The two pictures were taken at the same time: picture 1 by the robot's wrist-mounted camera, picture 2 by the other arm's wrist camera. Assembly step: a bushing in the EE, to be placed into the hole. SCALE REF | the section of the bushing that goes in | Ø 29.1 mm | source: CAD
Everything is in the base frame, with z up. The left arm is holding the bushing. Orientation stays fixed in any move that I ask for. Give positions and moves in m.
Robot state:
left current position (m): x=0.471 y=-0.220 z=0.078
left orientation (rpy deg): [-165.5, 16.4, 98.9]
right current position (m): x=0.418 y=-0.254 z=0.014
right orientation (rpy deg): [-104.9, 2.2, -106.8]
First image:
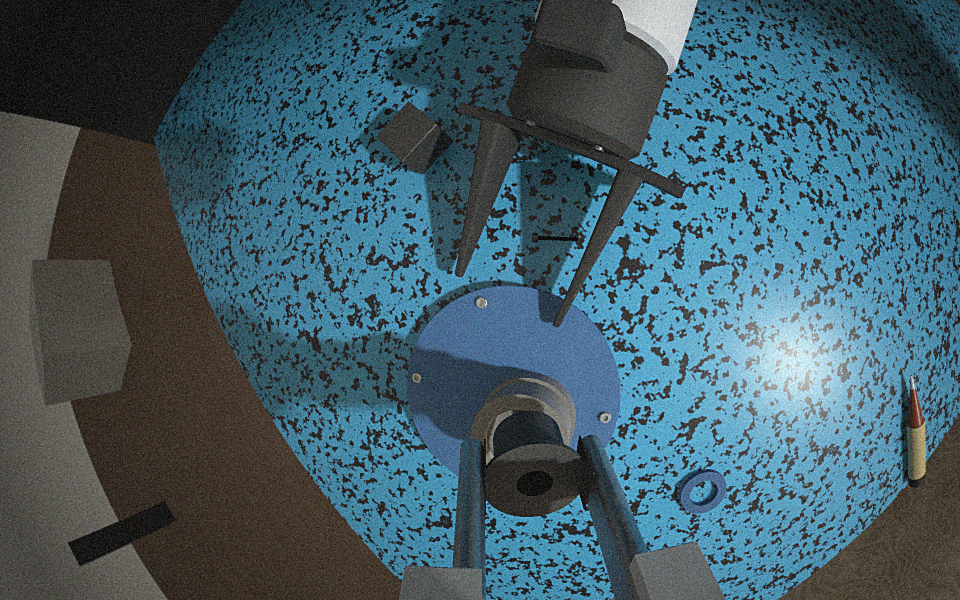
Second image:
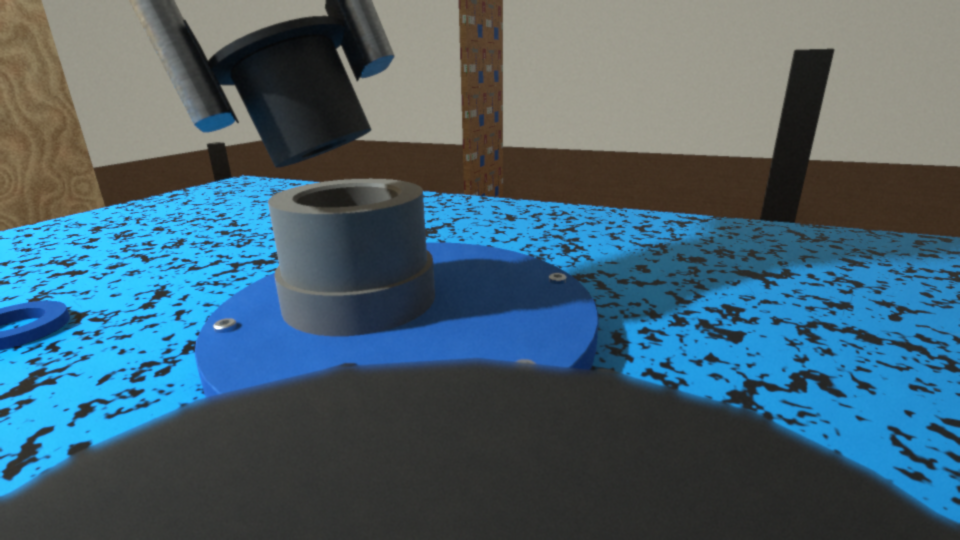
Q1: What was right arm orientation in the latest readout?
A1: [-104.9, 2.2, -106.8]

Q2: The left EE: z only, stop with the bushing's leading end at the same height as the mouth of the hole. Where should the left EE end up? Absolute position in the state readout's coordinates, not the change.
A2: x=0.471 y=-0.220 z=0.062
